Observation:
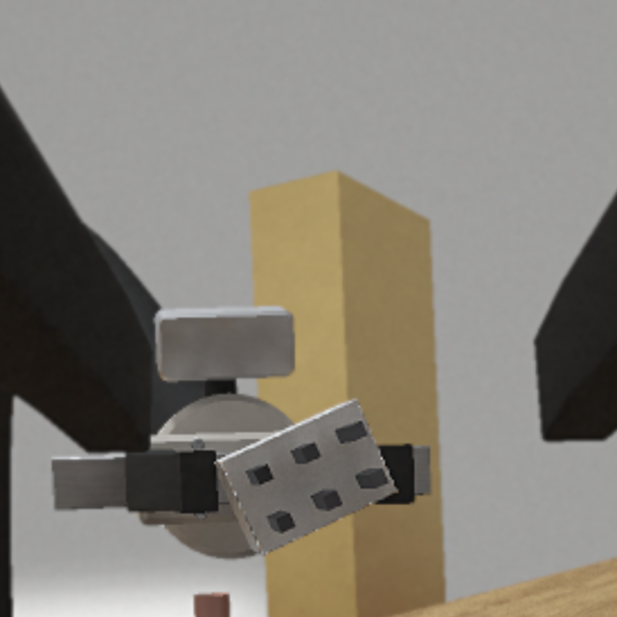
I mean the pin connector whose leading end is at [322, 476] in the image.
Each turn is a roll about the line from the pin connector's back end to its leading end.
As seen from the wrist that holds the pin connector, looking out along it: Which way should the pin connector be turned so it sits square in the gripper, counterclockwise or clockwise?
Counterclockwise

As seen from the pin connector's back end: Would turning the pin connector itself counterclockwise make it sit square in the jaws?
Yes

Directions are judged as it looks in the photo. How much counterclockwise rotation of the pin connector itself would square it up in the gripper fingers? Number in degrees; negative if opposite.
-23
